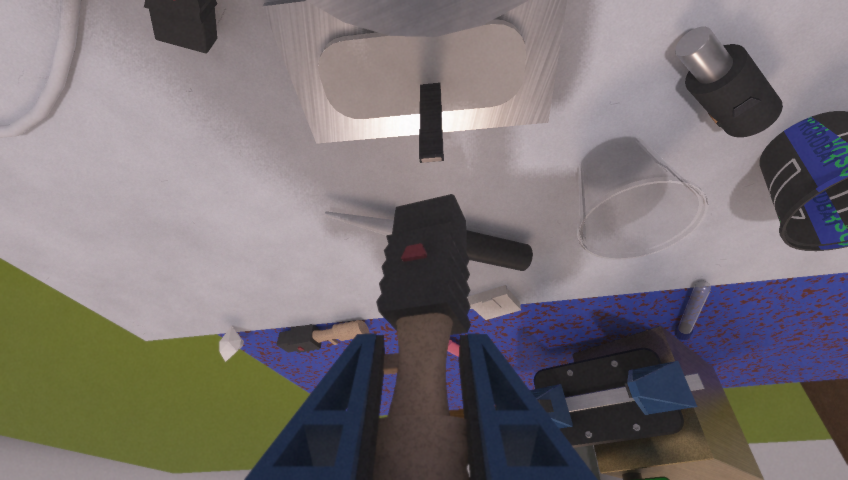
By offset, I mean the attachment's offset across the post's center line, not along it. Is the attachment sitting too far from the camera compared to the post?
No

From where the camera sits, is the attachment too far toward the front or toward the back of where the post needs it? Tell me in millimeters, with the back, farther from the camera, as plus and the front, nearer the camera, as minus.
-3.9 mm

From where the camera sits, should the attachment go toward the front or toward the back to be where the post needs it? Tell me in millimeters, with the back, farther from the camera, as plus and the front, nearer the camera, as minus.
+3.9 mm

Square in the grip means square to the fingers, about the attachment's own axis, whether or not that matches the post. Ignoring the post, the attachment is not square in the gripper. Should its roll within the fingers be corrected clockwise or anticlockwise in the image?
Clockwise

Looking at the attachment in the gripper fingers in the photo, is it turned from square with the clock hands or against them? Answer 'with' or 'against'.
against

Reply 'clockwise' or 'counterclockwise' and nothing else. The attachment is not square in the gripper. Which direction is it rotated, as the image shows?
counterclockwise

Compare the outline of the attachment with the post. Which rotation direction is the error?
Counterclockwise

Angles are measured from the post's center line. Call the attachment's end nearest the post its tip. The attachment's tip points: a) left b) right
b
